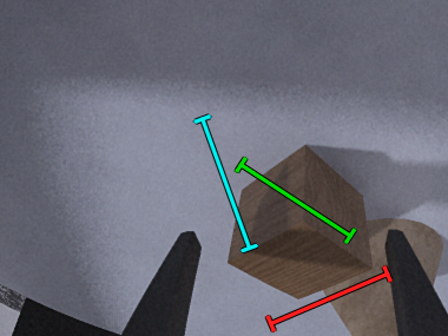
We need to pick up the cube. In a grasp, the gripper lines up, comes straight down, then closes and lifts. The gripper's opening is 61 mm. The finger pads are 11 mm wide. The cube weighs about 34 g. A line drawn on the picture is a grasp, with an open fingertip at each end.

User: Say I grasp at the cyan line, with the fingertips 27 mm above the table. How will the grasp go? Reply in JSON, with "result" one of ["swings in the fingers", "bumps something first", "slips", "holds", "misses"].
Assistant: {"result": "bumps something first"}
